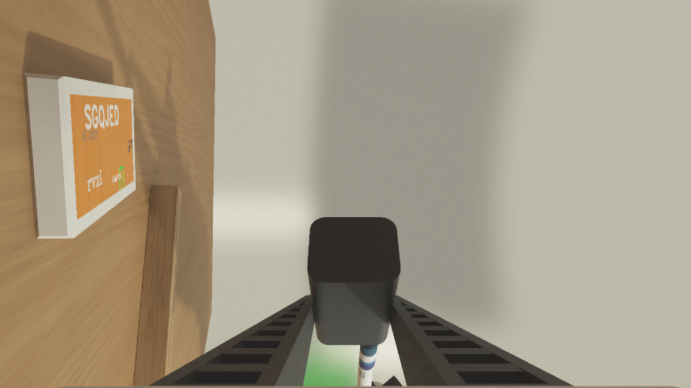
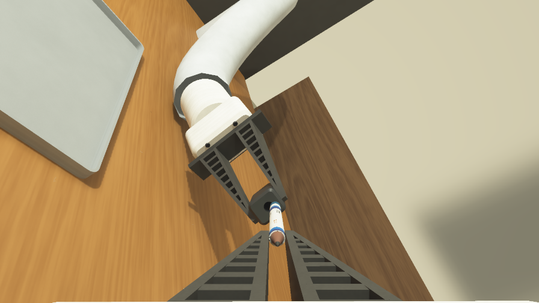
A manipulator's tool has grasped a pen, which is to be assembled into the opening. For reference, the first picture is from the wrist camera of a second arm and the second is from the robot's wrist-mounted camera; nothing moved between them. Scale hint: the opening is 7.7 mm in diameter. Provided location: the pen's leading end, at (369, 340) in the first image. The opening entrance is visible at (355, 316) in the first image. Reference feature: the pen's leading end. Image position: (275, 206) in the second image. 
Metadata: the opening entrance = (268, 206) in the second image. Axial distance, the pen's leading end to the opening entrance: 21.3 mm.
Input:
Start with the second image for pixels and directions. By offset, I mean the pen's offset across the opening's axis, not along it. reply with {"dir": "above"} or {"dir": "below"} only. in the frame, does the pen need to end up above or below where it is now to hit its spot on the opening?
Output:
{"dir": "below"}
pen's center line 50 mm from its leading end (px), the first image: (364, 378)
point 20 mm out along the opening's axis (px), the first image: (354, 337)
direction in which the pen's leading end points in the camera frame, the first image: [0.00, -0.65, -0.76]
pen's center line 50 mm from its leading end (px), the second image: (276, 223)
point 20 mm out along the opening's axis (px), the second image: (268, 211)
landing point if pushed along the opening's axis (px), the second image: (274, 201)
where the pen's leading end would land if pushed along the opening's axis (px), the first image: (372, 317)
